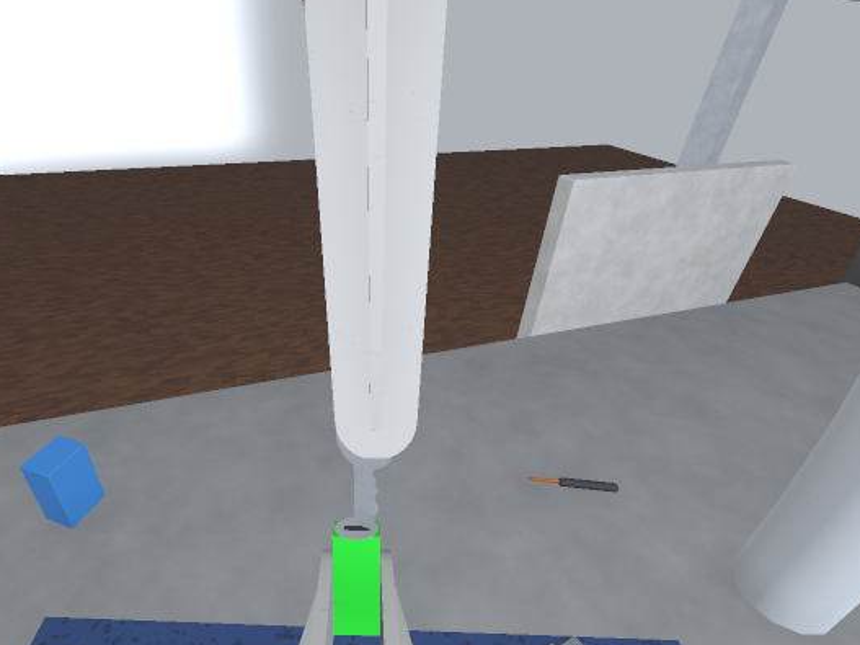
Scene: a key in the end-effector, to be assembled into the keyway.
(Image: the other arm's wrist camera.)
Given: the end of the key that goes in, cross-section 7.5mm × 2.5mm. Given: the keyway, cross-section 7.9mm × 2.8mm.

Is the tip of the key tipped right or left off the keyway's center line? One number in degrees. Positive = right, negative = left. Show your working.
Tip at [367, 525]
20 mm back along its center line: [367, 468]
If it were straight, that would be at [367, 463]
The difference has a component of 0.3 px left
At about 3.36 px/mm, that's 0.3 / 3.36 = 0.1 mm
Its tail end leans asin(0.1 / 20) = 0° that way
Answer: 0

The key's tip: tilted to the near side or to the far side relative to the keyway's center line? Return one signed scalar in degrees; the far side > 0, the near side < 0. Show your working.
Tip at [367, 525]
20 mm back along its center line: [367, 468]
If it were straight, that would be at [367, 463]
The difference has a component of 4.4 px to the near side
At about 1.33 px/mm, that's 4.4 / 1.33 = 3.3 mm
Its tail end leans asin(3.3 / 20) = 9° that way, so its tip points to the far side
Answer: 9

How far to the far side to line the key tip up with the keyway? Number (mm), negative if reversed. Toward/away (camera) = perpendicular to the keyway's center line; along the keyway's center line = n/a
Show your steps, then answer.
Tip at [367, 525], keyway at [356, 528]
Gap along the axis ≈ 1.0 mm
Pushed straight in, it lands at [367, 528]
Its miss has a component of 0.2 px to the near side
Scale that way ≈ 1.7 px/mm
Offset = 0.2 / 1.7 = 0.1 mm
Answer: 0.1
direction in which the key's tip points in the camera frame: [0.02, 0.95, 0.32]
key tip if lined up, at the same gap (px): [356, 525]
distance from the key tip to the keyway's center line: 3.3 mm
